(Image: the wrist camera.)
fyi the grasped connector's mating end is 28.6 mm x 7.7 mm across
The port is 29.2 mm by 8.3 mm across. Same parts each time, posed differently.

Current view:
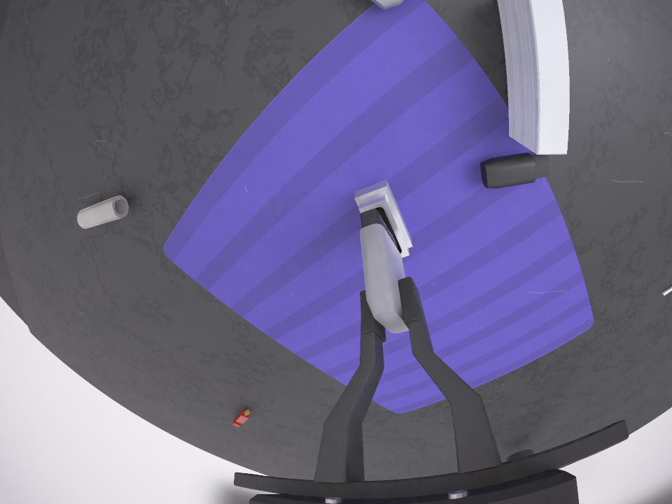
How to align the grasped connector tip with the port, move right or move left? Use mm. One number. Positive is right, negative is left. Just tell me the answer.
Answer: 2.8
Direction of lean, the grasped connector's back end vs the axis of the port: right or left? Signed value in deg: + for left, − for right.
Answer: -6.4
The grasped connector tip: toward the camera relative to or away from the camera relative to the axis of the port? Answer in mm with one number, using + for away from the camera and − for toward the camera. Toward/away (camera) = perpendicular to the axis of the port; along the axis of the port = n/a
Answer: -7.8
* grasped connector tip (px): (379, 229)
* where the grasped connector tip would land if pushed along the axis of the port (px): (379, 219)

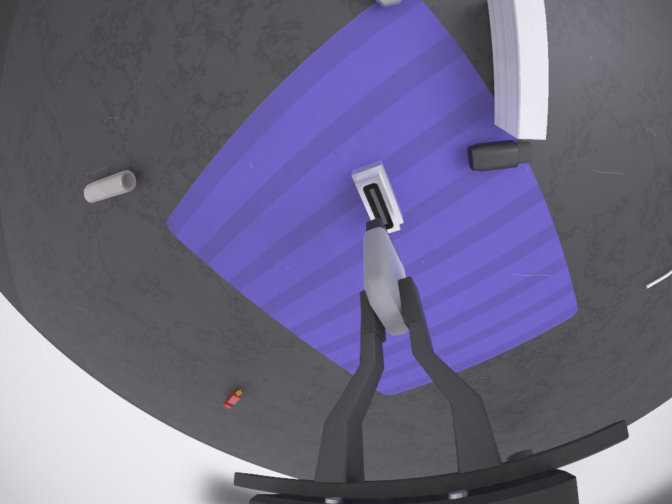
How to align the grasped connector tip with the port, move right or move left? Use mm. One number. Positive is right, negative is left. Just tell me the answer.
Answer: -2.3
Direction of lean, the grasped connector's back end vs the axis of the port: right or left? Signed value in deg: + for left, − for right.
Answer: -2.2
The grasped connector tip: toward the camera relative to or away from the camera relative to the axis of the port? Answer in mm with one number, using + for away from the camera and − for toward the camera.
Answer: 5.7
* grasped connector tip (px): (384, 242)
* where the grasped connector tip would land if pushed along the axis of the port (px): (383, 216)

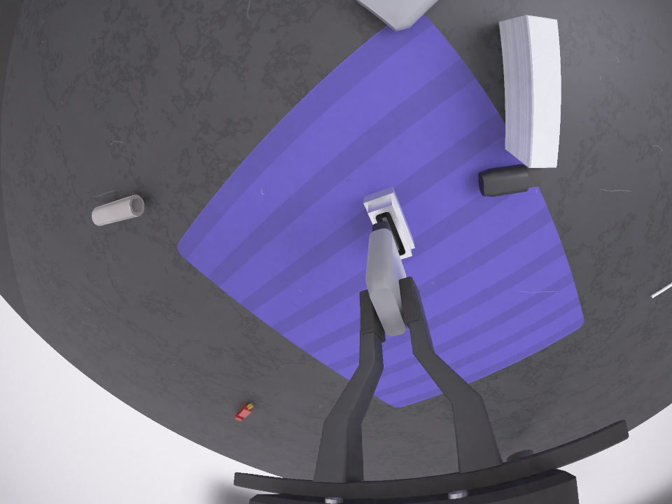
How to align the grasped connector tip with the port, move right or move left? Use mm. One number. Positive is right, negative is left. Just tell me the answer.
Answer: 1.8
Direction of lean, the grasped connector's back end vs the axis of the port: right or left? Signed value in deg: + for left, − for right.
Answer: 0.8
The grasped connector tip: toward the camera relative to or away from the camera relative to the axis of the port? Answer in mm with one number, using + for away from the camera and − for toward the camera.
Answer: -5.3
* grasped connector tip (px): (388, 247)
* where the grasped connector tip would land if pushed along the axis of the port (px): (387, 227)

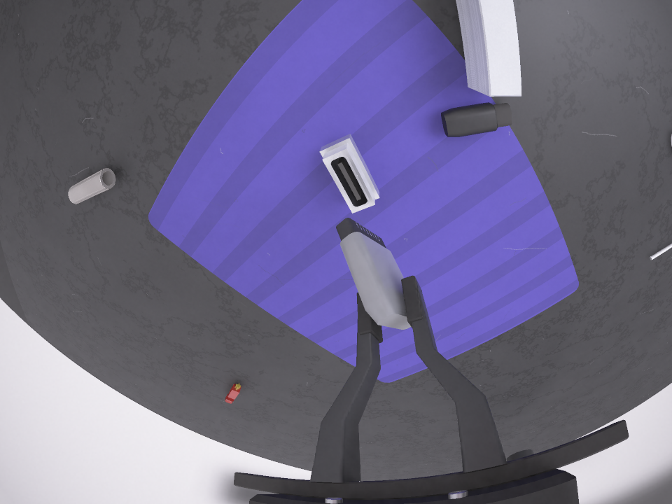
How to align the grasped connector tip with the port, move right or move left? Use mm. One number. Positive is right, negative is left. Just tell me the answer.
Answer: -7.2
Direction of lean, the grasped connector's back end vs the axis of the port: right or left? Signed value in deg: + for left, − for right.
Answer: -22.3
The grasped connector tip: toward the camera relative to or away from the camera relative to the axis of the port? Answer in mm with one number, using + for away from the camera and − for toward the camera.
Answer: 11.5
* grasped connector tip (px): (360, 233)
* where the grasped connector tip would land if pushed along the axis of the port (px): (361, 203)

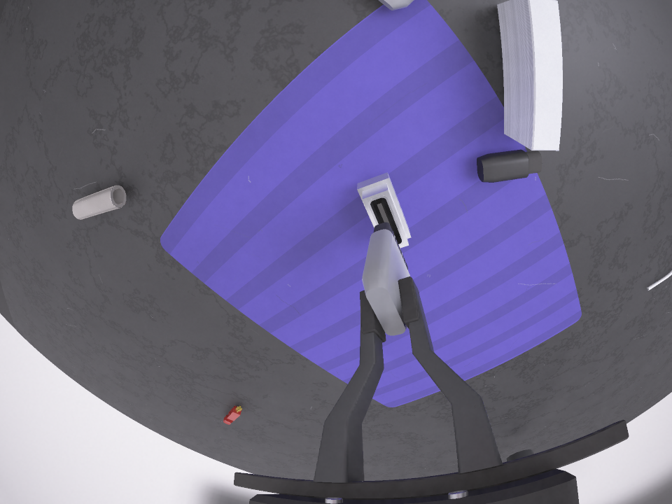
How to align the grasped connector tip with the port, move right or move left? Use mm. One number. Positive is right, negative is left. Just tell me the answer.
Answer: -0.8
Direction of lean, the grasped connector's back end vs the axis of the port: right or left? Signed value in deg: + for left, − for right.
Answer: 6.0
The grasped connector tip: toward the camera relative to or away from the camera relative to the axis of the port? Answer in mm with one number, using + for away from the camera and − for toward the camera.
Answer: 6.0
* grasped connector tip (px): (391, 248)
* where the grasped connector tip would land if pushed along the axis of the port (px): (389, 232)

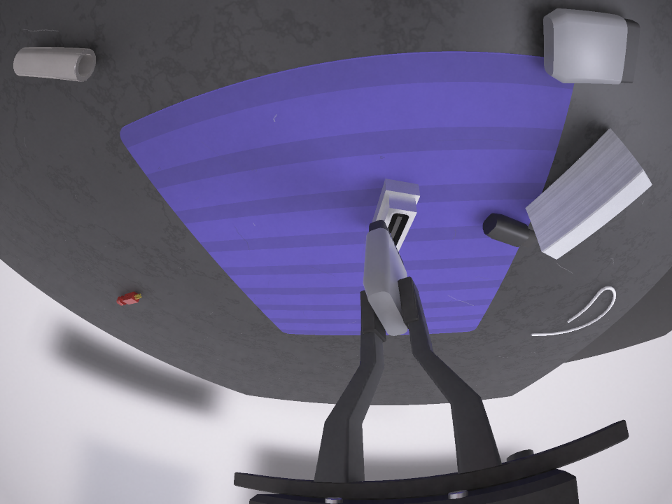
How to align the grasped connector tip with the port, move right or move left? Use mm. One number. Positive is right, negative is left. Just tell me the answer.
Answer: 3.8
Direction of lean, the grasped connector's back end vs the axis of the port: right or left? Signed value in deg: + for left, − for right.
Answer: -1.0
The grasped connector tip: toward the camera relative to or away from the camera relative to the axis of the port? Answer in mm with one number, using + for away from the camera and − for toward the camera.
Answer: -4.5
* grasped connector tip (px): (387, 245)
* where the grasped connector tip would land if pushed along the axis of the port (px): (386, 227)
